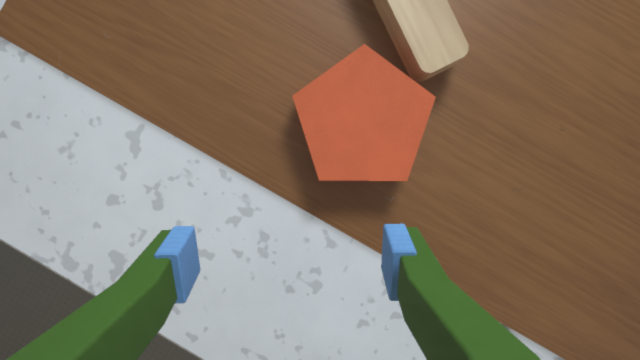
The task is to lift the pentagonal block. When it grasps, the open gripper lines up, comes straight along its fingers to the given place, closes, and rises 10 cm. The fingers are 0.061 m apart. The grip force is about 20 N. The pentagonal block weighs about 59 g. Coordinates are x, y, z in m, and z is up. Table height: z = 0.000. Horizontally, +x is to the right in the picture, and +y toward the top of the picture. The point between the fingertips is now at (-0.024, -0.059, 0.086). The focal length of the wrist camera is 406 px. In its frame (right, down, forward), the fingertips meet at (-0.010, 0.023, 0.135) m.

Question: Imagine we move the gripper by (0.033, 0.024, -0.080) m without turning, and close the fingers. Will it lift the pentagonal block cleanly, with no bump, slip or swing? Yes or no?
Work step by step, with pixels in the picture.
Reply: Open fingertips: (306, 173) and (422, 172)
Their height above the table: 0.007 m
Way in: clear.
The fingers overlap it by 0.014 m from their tips.
Width at the pads: 0.049 m
Once gripped, the pads press on it about 20° from head-on.
Weight: about 59 g
Center of mass: (361, 122)
The pads can hold that.
Answer: Yes
